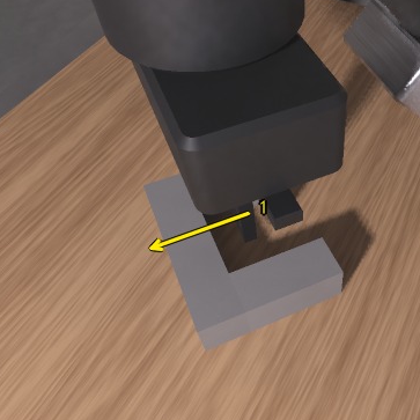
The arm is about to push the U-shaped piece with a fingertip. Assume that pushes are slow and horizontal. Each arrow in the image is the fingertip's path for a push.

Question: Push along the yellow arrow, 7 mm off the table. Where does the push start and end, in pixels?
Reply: From (248, 213) to (151, 248)

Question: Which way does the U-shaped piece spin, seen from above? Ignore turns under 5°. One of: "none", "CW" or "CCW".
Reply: CCW
